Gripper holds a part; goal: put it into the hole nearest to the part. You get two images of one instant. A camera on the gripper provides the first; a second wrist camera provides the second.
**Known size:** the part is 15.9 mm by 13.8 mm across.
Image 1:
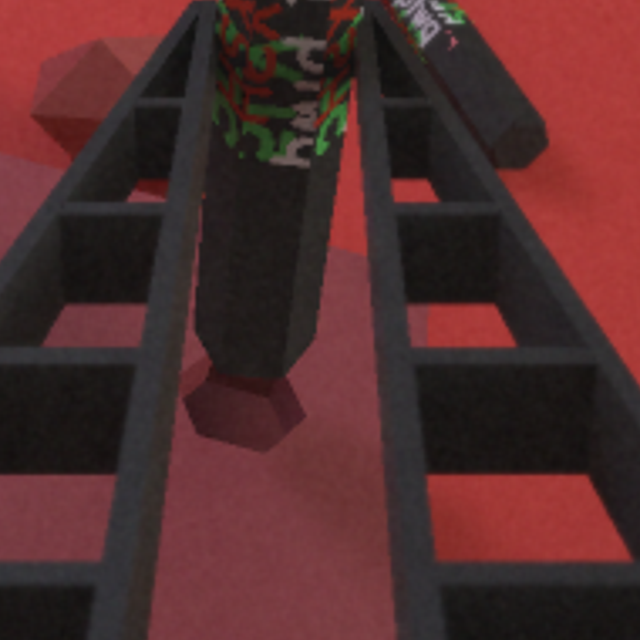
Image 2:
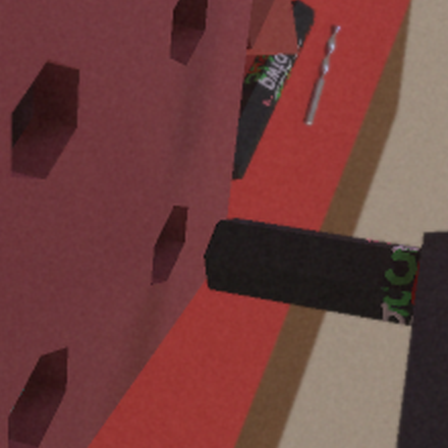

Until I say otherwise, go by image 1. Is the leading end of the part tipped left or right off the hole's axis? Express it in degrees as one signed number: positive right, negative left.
8

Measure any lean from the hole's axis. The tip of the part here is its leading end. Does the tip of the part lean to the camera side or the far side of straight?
It leans to the far side, by 6°.

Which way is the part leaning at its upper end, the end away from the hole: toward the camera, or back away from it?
Toward the camera

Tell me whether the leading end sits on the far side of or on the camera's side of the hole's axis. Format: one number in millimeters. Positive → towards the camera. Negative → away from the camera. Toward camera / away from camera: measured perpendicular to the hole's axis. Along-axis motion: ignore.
0

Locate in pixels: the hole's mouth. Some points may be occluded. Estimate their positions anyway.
[240, 398]

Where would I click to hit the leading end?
[253, 338]

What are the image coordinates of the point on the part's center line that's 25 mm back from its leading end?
[269, 198]

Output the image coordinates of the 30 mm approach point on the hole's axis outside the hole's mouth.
[298, 230]

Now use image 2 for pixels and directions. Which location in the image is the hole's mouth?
[170, 244]

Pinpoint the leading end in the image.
[219, 252]

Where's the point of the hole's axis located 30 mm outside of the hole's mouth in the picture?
[309, 280]

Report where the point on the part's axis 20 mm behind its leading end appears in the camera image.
[310, 267]

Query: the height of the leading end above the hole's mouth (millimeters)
10

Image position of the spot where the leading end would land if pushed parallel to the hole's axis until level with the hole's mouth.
[171, 239]

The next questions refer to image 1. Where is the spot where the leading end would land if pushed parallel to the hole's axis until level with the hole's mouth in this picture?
[234, 394]
